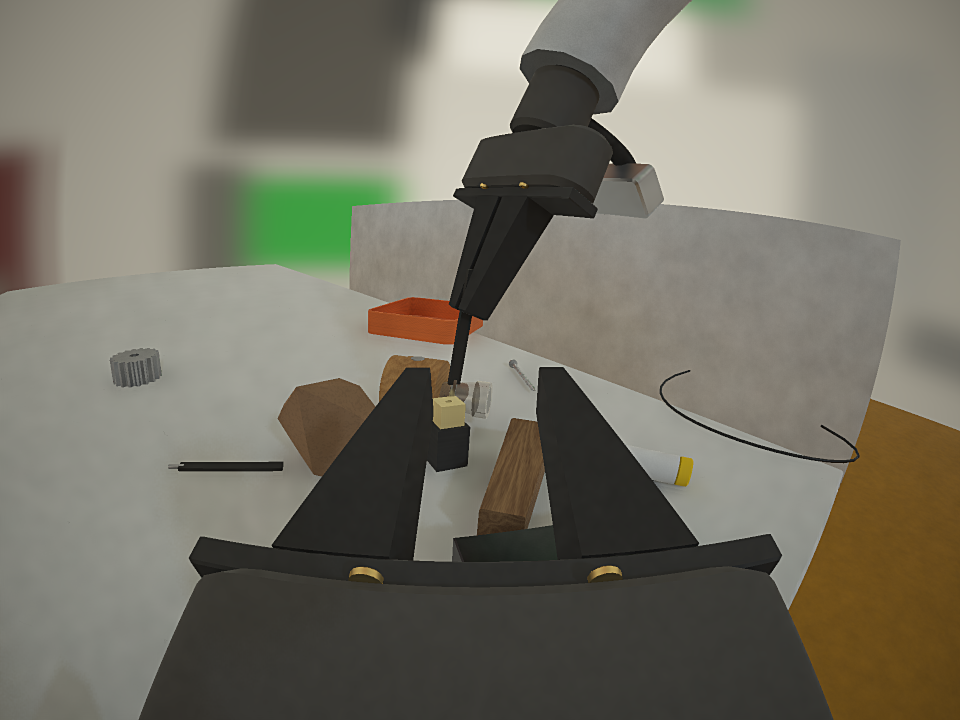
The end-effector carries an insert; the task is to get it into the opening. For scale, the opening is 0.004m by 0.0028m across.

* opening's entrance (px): [448, 401]
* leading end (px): [451, 395]
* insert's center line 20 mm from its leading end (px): [457, 362]
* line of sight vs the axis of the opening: 68 deg
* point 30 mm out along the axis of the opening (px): [451, 348]
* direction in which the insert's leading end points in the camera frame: [-0.18, 0.93, 0.31]
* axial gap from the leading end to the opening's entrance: 2.2 mm
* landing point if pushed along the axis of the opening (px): [451, 399]
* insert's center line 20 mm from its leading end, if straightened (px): [453, 361]

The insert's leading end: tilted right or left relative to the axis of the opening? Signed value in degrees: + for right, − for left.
-6

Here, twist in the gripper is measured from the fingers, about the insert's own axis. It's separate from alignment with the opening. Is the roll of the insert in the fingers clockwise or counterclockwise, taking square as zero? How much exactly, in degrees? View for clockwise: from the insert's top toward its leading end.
Hard to tell from this view: somewhere between 52 deg clockwise and 21 deg counterclockwise. A closer look or another angle would help.

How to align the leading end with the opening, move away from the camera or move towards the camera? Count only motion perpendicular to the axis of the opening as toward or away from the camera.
towards

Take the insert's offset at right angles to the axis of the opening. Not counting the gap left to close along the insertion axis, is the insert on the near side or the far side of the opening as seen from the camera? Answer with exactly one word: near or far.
far

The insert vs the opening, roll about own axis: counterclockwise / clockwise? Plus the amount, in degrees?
Can't tell exactly from this view: somewhere between 29 deg clockwise and 45 deg counterclockwise. A closer look or another angle would help.
